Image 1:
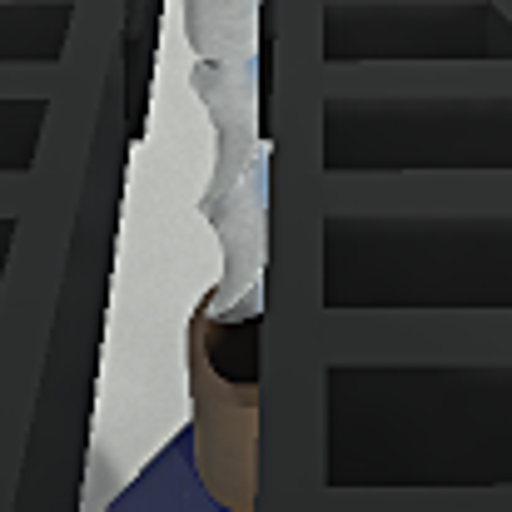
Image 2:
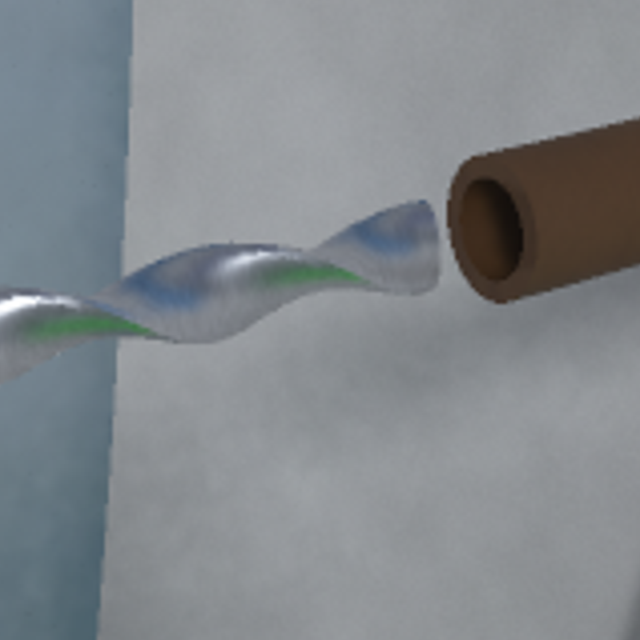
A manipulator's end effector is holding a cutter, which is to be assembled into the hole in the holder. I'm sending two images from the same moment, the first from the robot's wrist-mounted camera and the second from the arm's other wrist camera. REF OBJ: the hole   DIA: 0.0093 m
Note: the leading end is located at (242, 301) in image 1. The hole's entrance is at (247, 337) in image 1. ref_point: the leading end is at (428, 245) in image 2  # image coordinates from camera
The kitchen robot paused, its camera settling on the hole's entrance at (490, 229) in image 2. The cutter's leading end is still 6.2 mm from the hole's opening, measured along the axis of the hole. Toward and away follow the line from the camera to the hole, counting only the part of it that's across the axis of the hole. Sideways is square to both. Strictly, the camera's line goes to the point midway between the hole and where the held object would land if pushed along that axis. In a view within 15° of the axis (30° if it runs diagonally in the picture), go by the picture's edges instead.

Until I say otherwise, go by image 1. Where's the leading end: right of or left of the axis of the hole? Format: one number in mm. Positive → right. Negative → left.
-0.4

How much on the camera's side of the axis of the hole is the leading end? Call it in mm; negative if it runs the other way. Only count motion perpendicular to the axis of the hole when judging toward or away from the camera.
-0.6

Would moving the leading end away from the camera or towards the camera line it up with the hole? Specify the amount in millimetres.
0.6 mm towards

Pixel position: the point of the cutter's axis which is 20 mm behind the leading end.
(236, 190)

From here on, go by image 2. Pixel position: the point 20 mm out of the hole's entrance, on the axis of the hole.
(294, 275)

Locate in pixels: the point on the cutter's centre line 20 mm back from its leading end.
(223, 291)

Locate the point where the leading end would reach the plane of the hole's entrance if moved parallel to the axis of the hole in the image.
(486, 231)

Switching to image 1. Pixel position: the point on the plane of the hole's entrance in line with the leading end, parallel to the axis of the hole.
(243, 332)
